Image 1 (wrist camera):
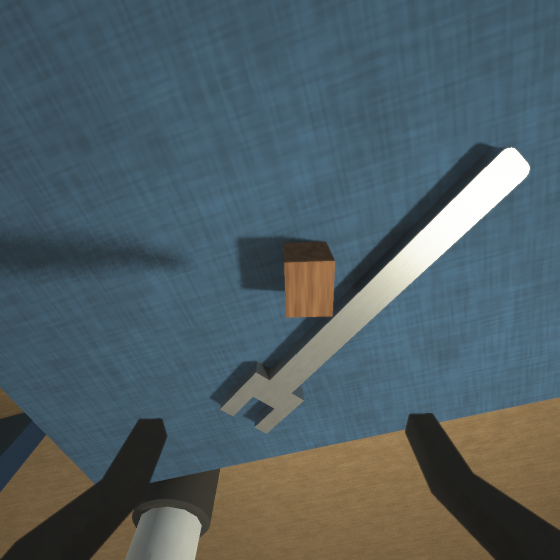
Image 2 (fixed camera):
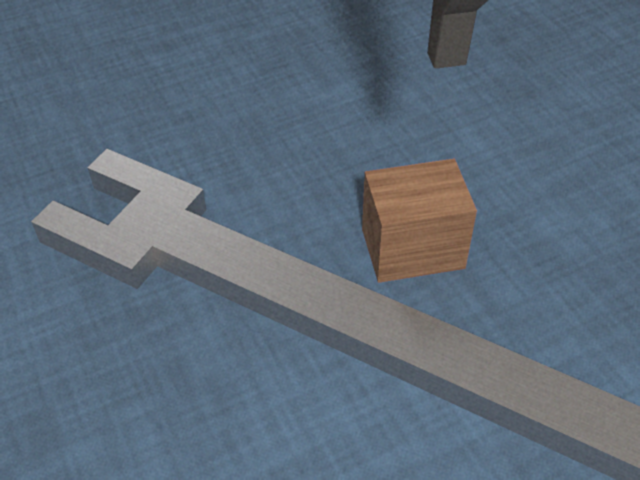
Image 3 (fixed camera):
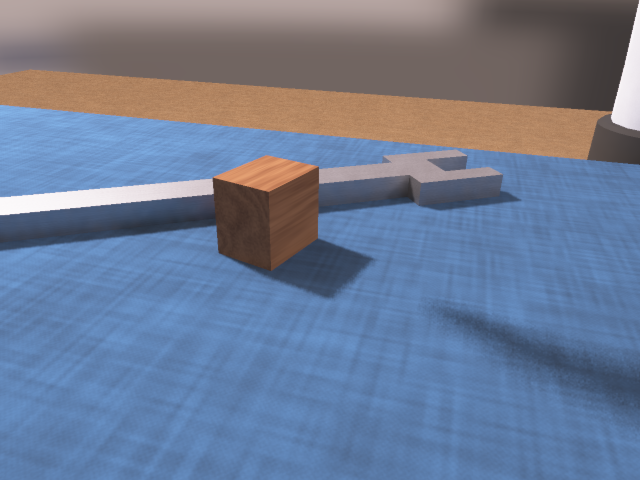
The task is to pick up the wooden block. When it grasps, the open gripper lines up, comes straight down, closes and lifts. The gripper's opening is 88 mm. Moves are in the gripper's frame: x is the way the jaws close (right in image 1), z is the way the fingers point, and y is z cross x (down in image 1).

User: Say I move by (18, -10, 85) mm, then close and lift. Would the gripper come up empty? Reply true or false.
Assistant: true

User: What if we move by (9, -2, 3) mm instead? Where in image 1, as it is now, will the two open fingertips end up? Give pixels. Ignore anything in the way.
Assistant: (190, 416) and (427, 411)

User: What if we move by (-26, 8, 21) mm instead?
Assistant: (126, 399) and (324, 395)
